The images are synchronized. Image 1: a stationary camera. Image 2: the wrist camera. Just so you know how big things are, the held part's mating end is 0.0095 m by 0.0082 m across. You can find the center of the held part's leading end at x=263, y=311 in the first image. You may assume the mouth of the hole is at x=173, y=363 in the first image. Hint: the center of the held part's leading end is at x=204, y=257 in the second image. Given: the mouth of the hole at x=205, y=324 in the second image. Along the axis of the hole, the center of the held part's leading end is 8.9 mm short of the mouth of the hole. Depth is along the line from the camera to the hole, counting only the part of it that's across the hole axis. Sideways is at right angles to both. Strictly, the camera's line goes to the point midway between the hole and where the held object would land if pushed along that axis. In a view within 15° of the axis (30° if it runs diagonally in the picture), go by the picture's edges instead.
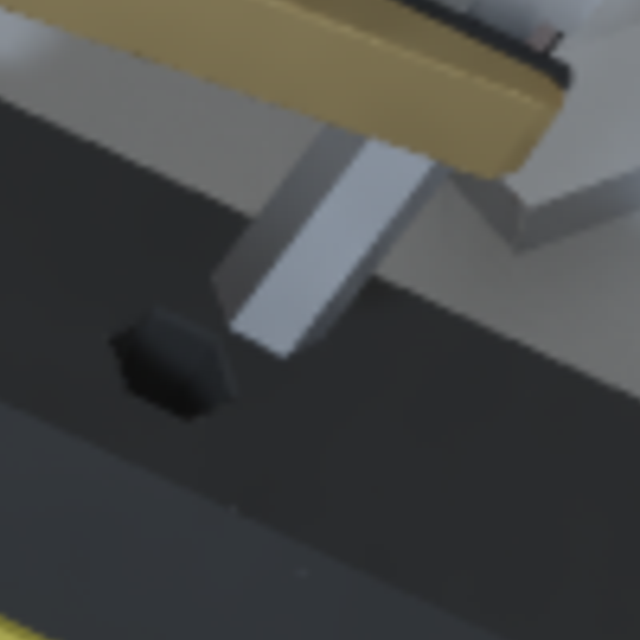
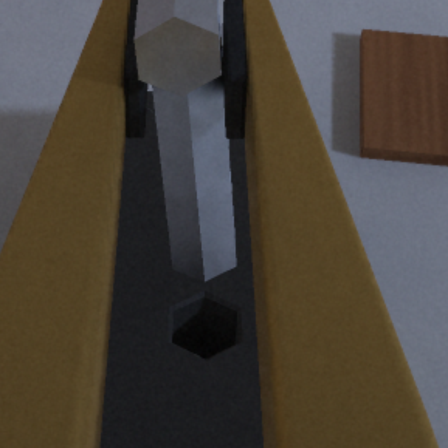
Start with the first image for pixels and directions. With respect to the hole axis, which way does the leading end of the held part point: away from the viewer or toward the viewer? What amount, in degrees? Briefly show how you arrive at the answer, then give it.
If it were straight, the held part would be seen about 46° from end-on
It's seen about 52° from end-on
Its rear end leans 52 - 46 = 6° away from the viewer, so its leading end points toward the viewer
Final answer: 6 degrees toward
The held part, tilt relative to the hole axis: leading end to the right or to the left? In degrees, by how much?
3 degrees left
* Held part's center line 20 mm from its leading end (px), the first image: x=393, y=140
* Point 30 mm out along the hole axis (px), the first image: x=334, y=118
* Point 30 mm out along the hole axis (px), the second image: x=210, y=157
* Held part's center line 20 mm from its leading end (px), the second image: x=193, y=137
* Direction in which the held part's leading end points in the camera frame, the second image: [0.07, 0.87, 0.50]
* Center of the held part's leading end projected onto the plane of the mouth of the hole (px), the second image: x=203, y=302
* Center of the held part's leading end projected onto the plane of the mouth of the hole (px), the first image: x=216, y=382
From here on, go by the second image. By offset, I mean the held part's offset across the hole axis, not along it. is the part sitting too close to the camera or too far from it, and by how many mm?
too far from the camera, 3.5 mm
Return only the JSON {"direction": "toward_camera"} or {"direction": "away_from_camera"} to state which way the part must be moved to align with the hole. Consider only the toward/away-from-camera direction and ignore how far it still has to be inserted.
{"direction": "toward_camera"}
